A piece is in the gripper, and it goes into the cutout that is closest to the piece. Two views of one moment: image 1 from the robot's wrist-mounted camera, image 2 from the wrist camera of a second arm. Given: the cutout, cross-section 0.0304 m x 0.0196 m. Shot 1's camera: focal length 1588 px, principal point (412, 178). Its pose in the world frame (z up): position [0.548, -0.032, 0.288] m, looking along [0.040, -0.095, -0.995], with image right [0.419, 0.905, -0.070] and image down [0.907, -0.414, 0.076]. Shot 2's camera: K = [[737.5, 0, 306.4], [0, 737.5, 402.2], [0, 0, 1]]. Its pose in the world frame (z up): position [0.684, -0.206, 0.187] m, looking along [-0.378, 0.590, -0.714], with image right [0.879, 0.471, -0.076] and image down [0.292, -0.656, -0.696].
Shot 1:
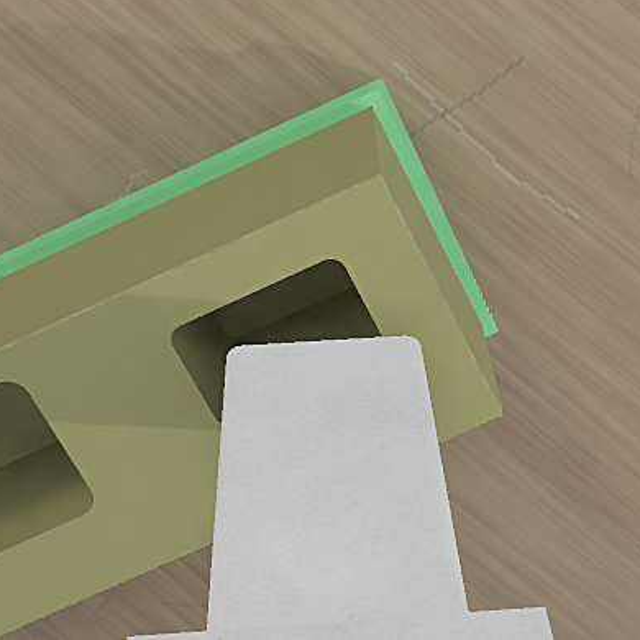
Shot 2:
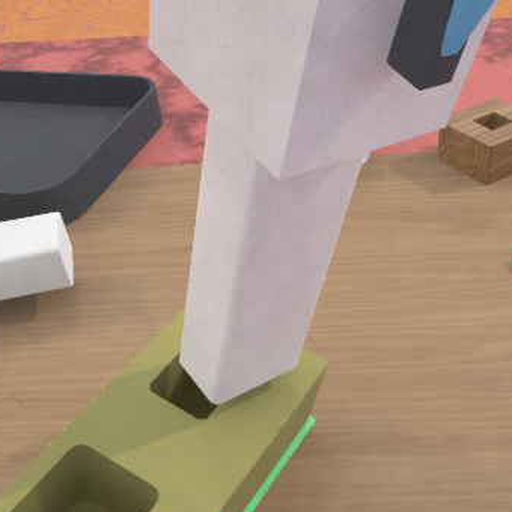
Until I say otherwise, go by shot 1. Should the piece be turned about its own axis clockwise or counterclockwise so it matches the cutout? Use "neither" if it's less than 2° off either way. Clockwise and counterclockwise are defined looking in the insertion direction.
counterclockwise
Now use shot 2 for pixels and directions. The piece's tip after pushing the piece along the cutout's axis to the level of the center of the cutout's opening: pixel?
(236, 376)
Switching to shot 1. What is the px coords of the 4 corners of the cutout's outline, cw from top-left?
(164, 332), (338, 253), (391, 354), (222, 429)
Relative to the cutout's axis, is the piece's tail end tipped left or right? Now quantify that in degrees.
right, 0.6°
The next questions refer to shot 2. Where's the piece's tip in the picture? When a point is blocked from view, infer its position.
(239, 362)
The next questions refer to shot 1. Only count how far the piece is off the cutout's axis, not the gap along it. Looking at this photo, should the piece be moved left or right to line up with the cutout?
It should be moved left.
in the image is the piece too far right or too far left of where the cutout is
too far right
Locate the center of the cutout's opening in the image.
(279, 343)
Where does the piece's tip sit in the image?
(326, 394)
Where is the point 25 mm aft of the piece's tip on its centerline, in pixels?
(330, 479)
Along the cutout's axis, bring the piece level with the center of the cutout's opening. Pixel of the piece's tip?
(325, 375)
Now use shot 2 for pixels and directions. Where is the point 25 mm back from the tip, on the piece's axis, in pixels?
(252, 303)
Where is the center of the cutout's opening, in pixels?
(204, 371)
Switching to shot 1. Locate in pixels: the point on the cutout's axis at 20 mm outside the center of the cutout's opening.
(277, 405)
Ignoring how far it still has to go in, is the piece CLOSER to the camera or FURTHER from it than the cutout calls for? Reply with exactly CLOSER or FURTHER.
FURTHER
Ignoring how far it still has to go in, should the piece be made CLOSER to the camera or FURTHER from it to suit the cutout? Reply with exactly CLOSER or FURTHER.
CLOSER
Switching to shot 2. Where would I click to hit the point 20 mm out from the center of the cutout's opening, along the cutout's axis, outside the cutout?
(211, 326)
